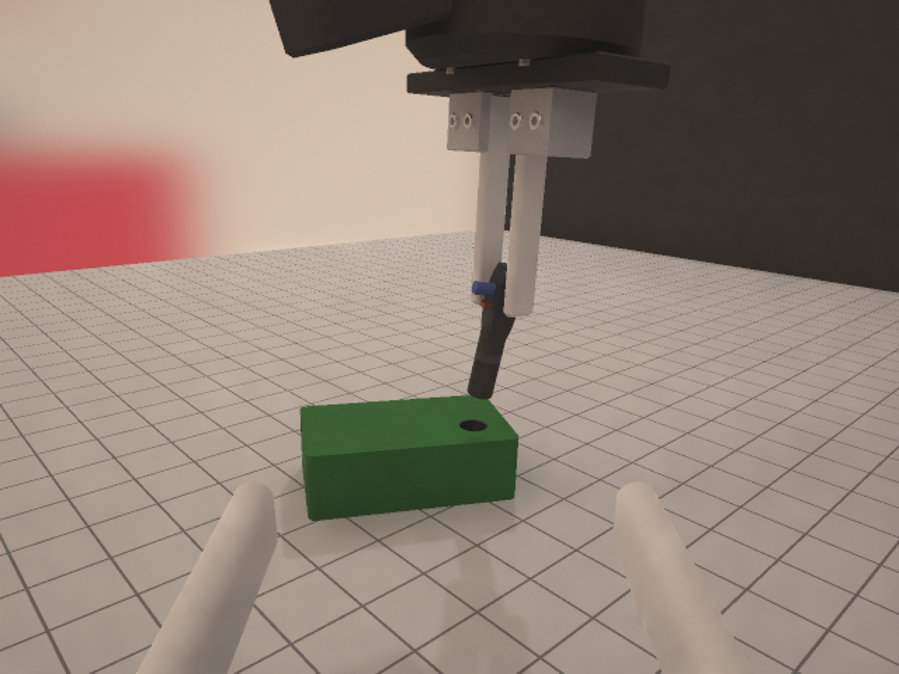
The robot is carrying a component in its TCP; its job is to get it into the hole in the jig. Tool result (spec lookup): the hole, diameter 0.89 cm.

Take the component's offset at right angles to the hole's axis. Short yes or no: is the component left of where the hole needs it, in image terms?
No
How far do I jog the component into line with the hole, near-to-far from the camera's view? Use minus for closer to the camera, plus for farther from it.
+2 mm
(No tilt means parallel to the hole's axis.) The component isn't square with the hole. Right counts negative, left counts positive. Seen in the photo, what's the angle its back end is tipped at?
-10°
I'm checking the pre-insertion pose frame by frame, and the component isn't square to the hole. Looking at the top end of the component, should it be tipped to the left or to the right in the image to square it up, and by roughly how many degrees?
To the left, about 10°
